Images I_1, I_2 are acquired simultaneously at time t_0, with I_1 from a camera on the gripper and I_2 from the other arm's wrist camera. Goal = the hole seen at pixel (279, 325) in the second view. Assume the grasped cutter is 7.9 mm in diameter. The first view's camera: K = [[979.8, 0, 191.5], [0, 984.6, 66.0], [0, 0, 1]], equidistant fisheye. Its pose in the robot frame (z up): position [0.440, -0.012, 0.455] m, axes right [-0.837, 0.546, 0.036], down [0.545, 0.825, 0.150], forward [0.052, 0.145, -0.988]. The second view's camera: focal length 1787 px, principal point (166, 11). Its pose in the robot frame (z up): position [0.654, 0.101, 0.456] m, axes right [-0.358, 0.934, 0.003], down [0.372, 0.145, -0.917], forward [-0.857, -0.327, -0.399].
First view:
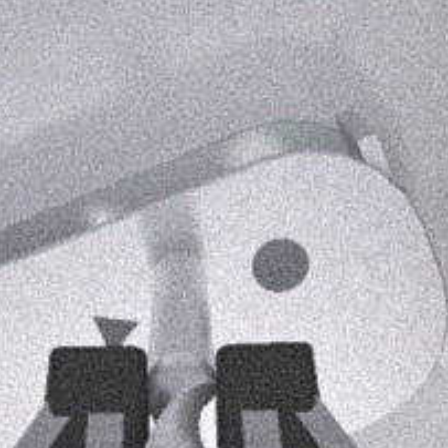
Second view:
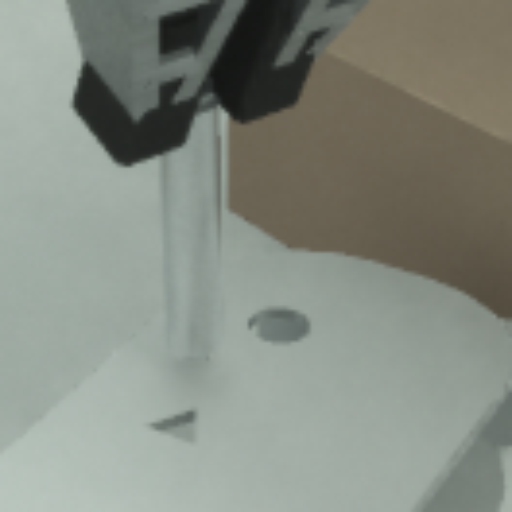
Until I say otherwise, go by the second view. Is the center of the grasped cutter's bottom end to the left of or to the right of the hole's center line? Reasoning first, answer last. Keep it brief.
Leading end at (194, 347), hole at (279, 325)
Gap along the axis ≈ 2.5 mm
Pushed straight in, it lands at (194, 363)
Its miss has a component of 84.4 px to the left
Scale that way ≈ 7.34 px/mm
Offset = 84.4 / 7.34 = 11.5 mm
Answer: left
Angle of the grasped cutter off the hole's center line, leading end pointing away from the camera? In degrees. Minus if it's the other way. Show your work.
Leading end at (194, 347)
30 mm back along its center line: (189, 147)
If it were straight, that would be at (196, 148)
The difference has a component of 1.0 px further from the camera
At about 3.7 px/mm, that's 1.0 / 3.7 = 0.3 mm
Its rear end leans asin(0.3 / 30) = 1° that way, so its leading end points nearer to the camera
Answer: -1
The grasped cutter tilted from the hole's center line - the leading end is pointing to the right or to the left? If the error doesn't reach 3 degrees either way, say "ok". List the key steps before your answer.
Leading end at (194, 347)
30 mm back along its center line: (189, 147)
If it were straight, that would be at (196, 148)
The difference has a component of 7.2 px to the left
At about 7.89 px/mm, that's 7.2 / 7.89 = 0.9 mm
Its rear end leans asin(0.9 / 30) = 2° that way, so its leading end points to the right
Answer: ok
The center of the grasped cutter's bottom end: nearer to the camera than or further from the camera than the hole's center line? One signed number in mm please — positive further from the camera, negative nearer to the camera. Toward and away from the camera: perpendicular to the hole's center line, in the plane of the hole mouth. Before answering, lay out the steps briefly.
The second view: leading end at (194, 347), hole at (279, 325)
The first view: leading end at (179, 276), hole at (280, 265)
Let g be the gap along the axis, d the offset away from the second view's camera, and s the offset to the right in the second view
s ≈ -11.5 mm
In the second view it looks -3.4 mm out along the axis: 0.84 g + 0.55 d + 0.02 s = -3.4
In the first view it looks -14.3 mm across the axis (right is positive): 0.85 d + 0.52 s = -14.3
Solving: g = 2.6 mm, d = -9.8 mm
Answer: -9.8
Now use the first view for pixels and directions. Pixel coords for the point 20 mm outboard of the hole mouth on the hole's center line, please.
(299, 318)
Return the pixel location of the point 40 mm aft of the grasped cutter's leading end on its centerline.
(182, 398)
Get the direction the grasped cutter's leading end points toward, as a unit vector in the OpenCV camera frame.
[-0.02, -0.12, 0.99]
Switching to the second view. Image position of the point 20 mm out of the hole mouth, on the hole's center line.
(283, 199)
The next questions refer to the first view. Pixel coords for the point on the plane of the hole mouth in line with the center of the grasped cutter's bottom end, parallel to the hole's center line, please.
(179, 270)
